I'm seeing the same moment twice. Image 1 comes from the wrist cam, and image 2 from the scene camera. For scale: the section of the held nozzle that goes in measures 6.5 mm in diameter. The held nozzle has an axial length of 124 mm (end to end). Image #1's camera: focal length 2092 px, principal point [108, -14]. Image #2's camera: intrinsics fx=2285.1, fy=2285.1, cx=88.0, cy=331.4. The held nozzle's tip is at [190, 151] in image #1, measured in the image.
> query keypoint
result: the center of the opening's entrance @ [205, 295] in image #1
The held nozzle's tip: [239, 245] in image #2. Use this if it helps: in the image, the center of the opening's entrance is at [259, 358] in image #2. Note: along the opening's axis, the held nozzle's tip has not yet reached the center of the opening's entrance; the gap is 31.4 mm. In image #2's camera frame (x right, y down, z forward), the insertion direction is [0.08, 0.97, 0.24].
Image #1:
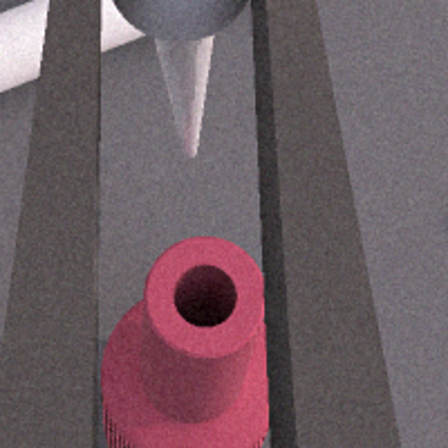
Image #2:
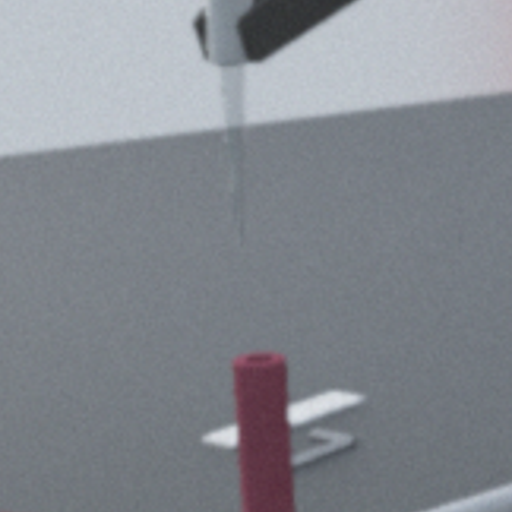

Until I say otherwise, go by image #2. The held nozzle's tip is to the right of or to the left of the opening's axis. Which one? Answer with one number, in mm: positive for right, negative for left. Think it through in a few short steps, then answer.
Tip at [239, 245], opening at [259, 358]
Gap along the axis ≈ 31.4 mm
Pushed straight in, it lands at [247, 366]
Its miss has a component of 12.3 px left
Scale that way ≈ 3.93 px/mm
Offset = 12.3 / 3.93 = 3.1 mm
Answer: -3.1

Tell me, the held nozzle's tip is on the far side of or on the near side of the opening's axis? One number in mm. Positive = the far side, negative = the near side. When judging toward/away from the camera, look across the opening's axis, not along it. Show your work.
Image #2: tip at [239, 245], opening at [259, 358]
Image #1: tip at [190, 151], opening at [205, 295]
Let g be the gap along the axis, d the offset away from image #2's camera, and s the offset to the right in image #2
s ≈ -3.1 mm
In image #2 it looks 28.5 mm out along the axis: 0.97 g + 0.25 d = 28.5
In image #1 it looks -3.8 mm across the axis (right is positive): 0.77 d - 0.63 s = -3.8
Solving: g = 31.3 mm, d = -7.5 mm
Answer: -7.5

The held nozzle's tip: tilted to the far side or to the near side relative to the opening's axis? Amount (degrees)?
Far side, 3°
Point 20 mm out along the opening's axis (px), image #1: [212, 254]
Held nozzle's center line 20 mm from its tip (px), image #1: [186, 85]
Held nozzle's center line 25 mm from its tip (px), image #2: [235, 147]
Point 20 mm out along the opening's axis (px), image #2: [254, 282]
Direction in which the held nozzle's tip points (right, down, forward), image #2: [0.06, 0.96, 0.28]
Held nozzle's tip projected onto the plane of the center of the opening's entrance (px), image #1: [182, 227]

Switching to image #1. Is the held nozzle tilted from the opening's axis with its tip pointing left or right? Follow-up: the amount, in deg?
Right, 3°

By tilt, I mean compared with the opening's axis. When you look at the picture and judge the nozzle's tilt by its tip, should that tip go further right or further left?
The tip should go further left.
